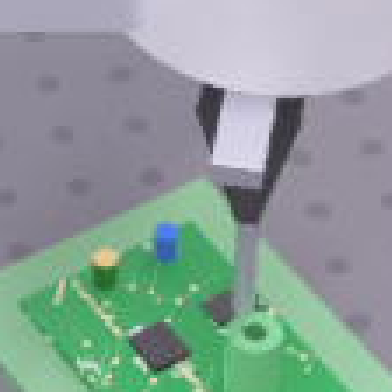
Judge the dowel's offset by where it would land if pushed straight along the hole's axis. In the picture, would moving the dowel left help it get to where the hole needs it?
No

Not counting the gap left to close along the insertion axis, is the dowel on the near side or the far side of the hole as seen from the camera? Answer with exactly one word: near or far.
far

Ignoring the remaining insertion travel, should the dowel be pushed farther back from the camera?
No.

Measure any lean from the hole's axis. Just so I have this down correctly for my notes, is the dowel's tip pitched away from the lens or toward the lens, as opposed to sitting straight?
Toward

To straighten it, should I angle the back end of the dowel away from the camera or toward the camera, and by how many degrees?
Toward the camera, 8.4 degrees
